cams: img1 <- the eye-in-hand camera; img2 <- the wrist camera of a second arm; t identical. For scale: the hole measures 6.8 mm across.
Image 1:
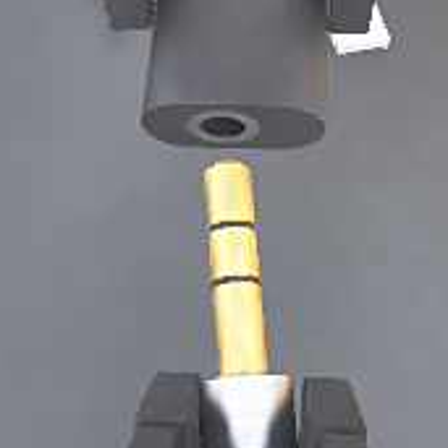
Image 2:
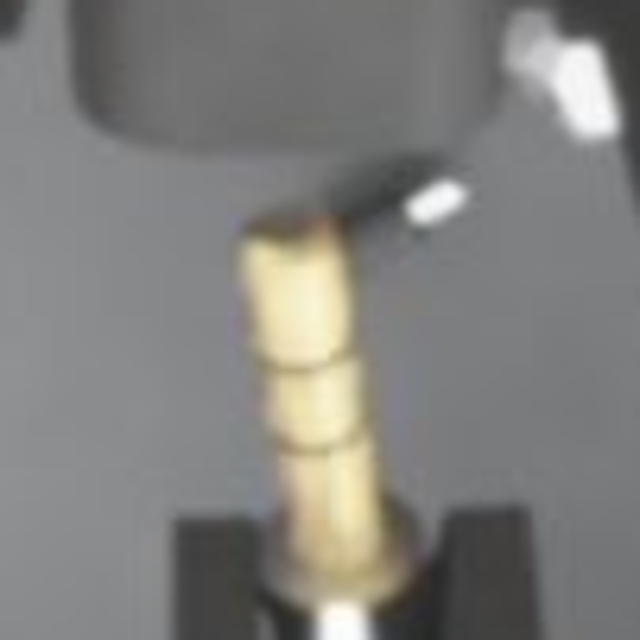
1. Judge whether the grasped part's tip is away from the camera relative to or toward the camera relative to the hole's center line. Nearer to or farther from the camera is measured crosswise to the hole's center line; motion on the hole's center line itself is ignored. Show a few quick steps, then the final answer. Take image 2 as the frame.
Image 2: tip at [284, 226], hole at [264, 85]
Image 1: tip at [226, 166], hole at [223, 127]
Let g be the gap along the axis, d the offset away from image 2's camera, and s the offset to the right in image 2
s ≈ 1.2 mm
In image 2 it looks 8.9 mm out along the axis: 0.83 g - 0.56 d = 8.9
In image 1 it looks 5.5 mm out along the axis: 0.9 g + 0.43 d - 0.04 s = 5.5
Solving: g = 8.1 mm, d = -4.0 mm
Final answer: toward

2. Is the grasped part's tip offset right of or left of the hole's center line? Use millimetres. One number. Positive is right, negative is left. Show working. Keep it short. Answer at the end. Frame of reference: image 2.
Tip at [284, 226], hole at [264, 85]
Gap along the axis ≈ 8.0 mm
Pushed straight in, it lands at [284, 122]
Its miss has a component of 20.1 px right
Scale that way ≈ 16.37 px/mm
Offset = 20.1 / 16.37 = 1.2 mm
Final answer: 1.2

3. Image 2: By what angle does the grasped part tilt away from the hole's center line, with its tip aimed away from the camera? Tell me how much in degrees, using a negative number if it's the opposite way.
0
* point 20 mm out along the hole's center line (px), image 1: [214, 257]
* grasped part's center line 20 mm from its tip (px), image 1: [237, 307]
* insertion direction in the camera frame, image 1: [0.03, -0.99, 0.17]
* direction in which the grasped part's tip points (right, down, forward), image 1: [-0.10, -0.98, 0.16]
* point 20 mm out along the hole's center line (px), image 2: [266, 327]
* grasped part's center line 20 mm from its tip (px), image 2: [322, 449]
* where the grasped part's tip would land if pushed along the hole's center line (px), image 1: [230, 115]
